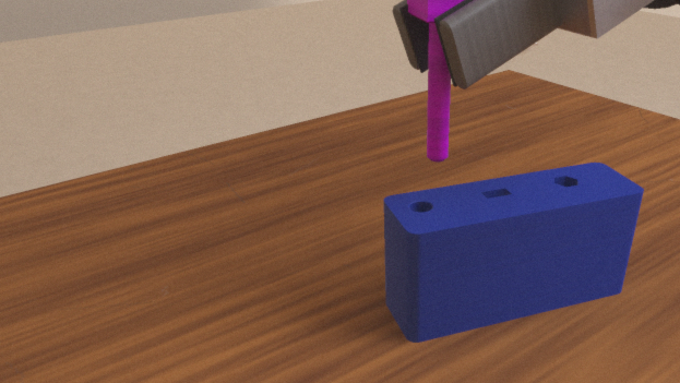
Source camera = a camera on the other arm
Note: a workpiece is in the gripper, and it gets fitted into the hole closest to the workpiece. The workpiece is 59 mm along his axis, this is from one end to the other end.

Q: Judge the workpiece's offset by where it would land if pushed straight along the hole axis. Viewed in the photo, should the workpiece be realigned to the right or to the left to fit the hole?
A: Left

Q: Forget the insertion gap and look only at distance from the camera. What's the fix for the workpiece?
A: Move it toward the camera.

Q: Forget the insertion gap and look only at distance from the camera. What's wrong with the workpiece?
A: Too far from the camera.

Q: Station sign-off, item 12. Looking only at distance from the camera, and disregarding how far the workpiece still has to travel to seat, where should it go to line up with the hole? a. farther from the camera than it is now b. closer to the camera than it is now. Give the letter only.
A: b
